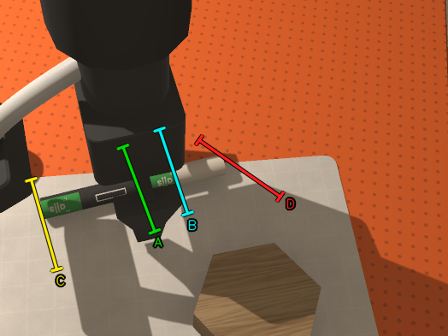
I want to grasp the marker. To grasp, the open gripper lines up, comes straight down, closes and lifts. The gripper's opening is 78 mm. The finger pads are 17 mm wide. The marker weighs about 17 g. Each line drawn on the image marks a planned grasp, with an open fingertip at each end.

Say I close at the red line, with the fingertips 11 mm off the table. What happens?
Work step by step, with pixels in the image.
Open fingertips: [199, 140] and [280, 196]
Way in: clear.
The fingers overlap it by 6 mm from their tips.
They only catch its edge, so the first finger pushes it aside.
Answer: A finger catches its edge, and pushes it aside.
